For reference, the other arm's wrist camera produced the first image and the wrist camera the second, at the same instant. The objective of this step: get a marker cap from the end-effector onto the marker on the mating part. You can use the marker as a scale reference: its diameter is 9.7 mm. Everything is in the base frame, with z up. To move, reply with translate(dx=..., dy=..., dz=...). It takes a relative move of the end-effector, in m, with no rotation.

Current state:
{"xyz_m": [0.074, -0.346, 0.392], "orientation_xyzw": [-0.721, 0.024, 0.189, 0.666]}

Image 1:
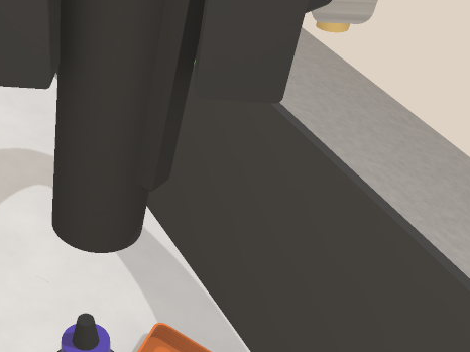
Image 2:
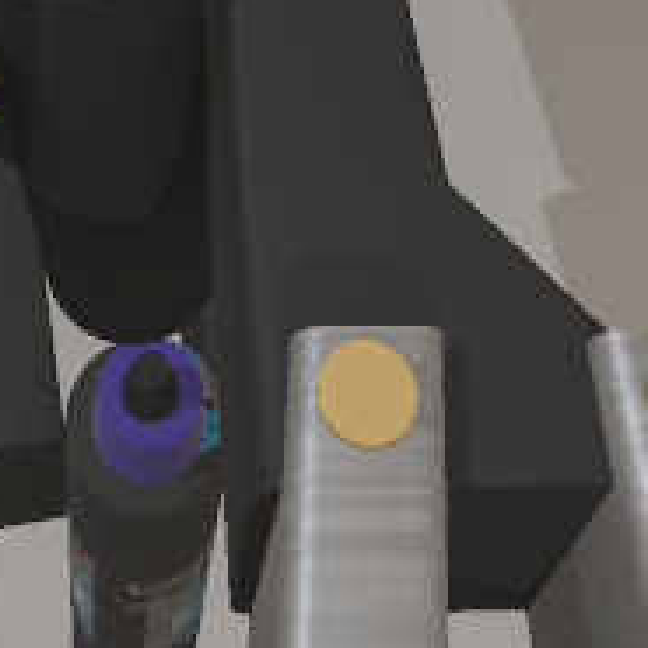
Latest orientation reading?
[-0.721, 0.024, 0.189, 0.666]
